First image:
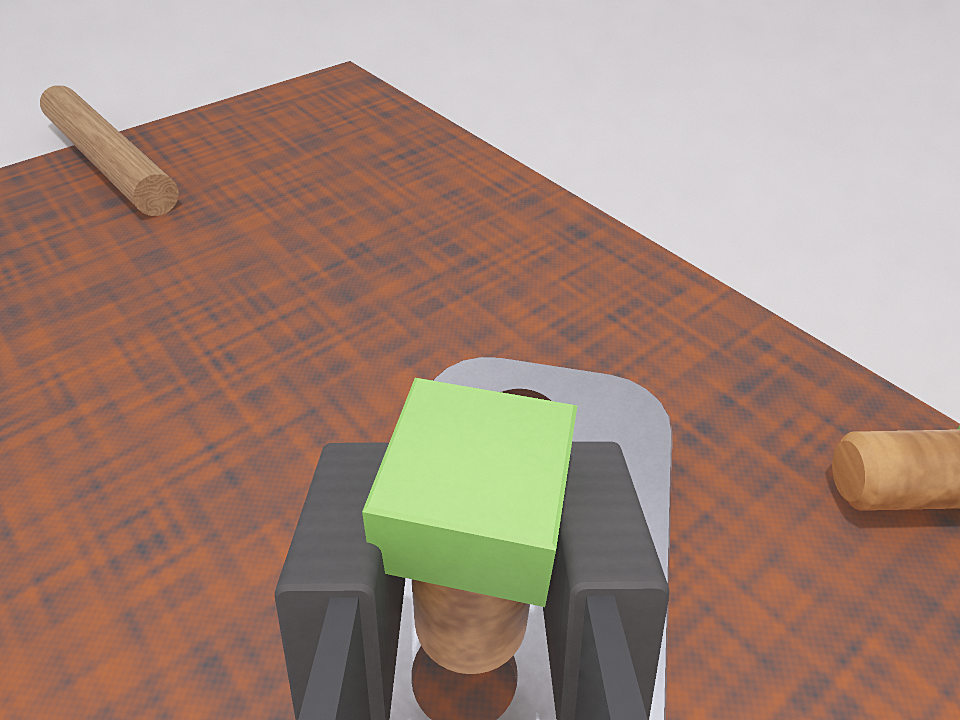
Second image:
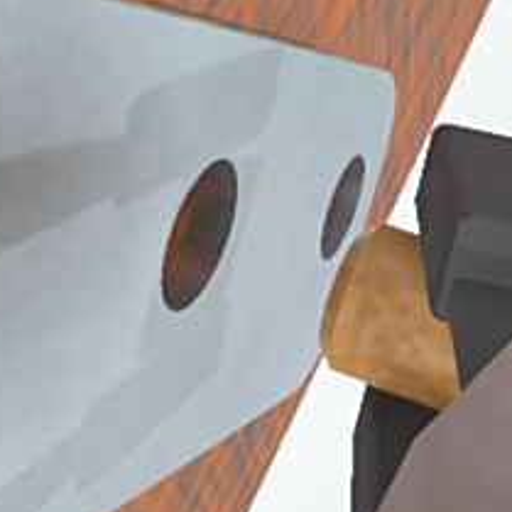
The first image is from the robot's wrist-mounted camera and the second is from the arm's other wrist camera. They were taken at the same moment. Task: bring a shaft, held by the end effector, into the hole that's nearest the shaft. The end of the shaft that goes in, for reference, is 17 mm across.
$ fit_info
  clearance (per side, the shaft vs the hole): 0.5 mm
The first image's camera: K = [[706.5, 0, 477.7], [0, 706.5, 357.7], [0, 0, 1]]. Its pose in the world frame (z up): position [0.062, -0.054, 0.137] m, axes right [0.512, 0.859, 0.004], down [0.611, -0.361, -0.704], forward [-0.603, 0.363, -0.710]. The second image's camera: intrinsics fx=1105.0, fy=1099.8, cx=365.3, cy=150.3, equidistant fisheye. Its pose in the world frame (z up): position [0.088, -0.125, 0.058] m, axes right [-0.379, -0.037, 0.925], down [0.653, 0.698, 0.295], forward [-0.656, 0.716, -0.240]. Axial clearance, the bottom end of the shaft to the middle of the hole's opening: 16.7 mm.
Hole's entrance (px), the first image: (464, 673)
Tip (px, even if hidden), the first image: (470, 623)
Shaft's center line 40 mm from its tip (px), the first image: (477, 459)
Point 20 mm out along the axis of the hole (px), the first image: (463, 621)
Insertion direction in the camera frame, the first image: [0.00, 0.70, 0.71]
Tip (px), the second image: (342, 290)
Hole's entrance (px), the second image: (201, 235)
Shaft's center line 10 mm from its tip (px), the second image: (429, 321)
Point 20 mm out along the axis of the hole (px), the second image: (369, 295)
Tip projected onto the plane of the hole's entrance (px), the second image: (204, 241)
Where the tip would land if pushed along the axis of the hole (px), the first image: (470, 666)

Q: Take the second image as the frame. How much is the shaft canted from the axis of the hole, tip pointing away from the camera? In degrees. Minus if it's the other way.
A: -2

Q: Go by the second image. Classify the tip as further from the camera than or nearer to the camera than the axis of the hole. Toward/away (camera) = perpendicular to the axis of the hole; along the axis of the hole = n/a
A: Further

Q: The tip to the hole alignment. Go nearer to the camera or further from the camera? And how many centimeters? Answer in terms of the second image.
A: Nearer, 0.2 cm

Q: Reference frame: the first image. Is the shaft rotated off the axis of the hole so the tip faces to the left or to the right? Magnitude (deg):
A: Left, 1°
